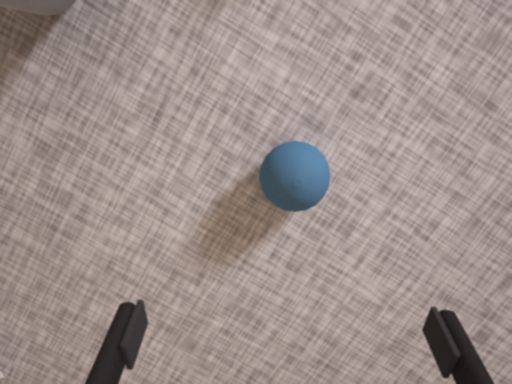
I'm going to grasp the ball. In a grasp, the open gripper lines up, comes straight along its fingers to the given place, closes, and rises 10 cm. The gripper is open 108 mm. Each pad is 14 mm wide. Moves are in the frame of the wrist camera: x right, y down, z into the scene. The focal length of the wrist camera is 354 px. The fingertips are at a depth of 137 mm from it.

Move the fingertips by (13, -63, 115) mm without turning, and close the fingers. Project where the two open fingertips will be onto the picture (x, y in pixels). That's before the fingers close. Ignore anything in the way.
(214, 168) and (365, 171)

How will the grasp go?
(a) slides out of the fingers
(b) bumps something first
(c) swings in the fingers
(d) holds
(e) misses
d

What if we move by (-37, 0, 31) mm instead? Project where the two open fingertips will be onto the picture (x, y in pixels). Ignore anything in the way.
(89, 289) and (316, 294)

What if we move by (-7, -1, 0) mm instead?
(129, 309) and (408, 316)
